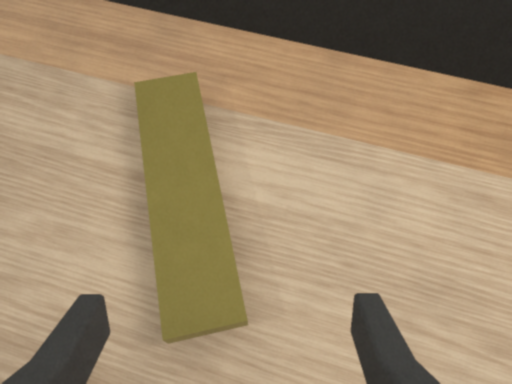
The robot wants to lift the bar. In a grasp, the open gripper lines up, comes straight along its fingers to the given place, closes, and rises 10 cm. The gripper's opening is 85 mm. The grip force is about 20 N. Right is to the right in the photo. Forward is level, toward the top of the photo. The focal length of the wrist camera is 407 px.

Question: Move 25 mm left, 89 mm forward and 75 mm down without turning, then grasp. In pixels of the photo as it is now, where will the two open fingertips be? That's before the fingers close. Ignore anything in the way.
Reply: [132, 189] and [271, 188]

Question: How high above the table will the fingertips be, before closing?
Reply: 13 mm

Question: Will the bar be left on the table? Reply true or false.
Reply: false
